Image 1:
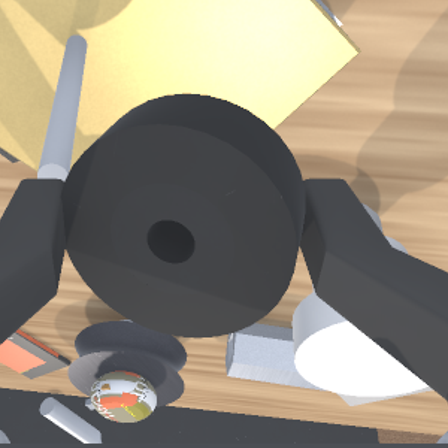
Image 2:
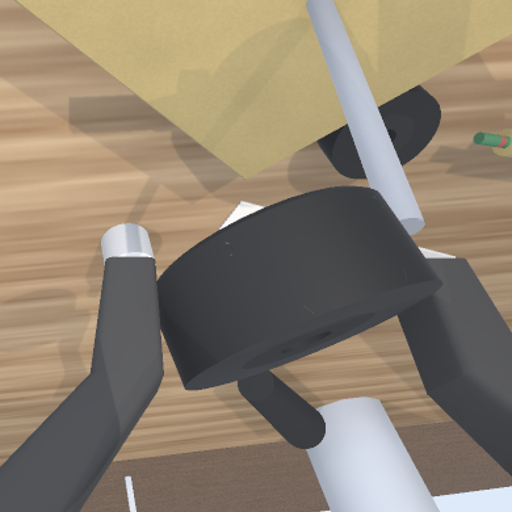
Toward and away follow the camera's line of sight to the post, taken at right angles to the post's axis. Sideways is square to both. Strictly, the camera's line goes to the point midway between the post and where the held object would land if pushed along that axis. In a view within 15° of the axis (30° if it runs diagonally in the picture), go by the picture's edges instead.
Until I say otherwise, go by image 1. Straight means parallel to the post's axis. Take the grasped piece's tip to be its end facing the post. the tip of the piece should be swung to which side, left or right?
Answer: left
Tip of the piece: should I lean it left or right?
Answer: Left.
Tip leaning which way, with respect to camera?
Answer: Away from the camera.
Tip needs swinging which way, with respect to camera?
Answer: Toward the camera.
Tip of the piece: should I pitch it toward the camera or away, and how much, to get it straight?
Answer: Toward, 5.8°
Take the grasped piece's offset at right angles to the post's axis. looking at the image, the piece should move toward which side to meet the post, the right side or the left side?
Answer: the left side
